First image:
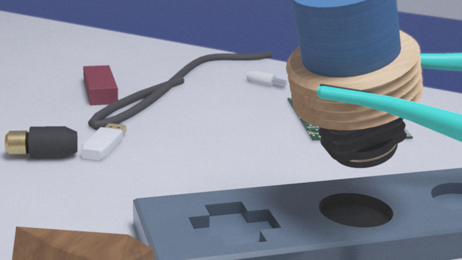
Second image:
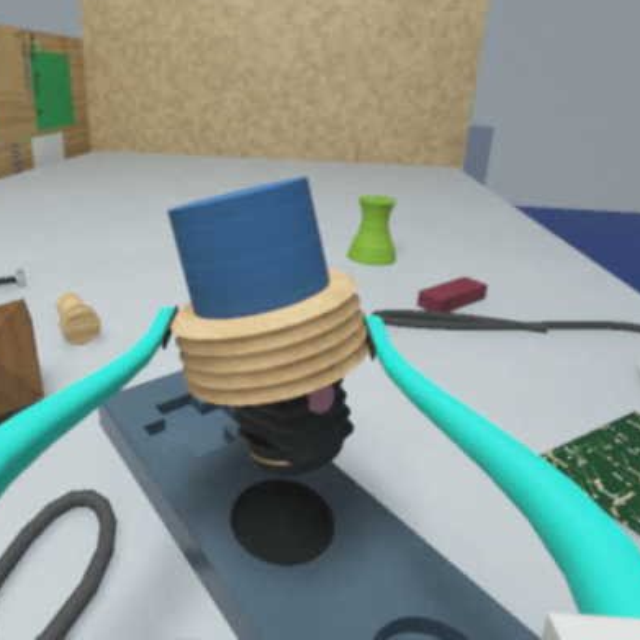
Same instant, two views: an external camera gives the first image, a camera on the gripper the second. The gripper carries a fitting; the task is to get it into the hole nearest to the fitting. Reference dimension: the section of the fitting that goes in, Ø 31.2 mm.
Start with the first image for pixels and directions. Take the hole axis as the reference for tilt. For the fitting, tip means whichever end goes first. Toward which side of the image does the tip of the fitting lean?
Right
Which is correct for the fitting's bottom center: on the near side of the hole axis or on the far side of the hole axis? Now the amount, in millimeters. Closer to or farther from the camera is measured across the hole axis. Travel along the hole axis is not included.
3.5 mm to the far side
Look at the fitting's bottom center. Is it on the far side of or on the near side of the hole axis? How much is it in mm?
3.5 mm to the far side
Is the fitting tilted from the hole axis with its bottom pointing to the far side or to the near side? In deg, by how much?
14 degrees to the far side
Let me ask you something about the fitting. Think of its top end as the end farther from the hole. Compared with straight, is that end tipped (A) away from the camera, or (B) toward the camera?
B
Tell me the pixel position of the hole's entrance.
(355, 209)
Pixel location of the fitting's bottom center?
(364, 149)
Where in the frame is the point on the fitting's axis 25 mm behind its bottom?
(358, 104)
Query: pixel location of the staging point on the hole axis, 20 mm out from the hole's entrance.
(359, 171)
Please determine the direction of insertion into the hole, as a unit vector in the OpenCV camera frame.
[-0.04, 0.93, 0.37]
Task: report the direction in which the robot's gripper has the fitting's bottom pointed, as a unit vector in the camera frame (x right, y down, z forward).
[0.21, 0.83, 0.52]
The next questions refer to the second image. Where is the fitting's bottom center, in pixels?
(297, 446)
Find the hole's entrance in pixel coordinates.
(282, 518)
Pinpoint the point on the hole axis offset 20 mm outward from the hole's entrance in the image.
(284, 470)
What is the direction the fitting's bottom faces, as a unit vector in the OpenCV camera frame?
[0.23, 0.96, 0.14]
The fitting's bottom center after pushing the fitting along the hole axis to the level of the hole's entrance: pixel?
(293, 519)
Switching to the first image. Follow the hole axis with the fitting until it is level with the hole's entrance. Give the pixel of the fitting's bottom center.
(358, 206)
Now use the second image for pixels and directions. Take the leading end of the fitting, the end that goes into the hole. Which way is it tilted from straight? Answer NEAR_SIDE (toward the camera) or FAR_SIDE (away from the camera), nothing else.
NEAR_SIDE
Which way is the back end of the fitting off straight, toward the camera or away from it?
Away from the camera, by 8°.
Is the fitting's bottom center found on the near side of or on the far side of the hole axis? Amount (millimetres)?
0.0 mm
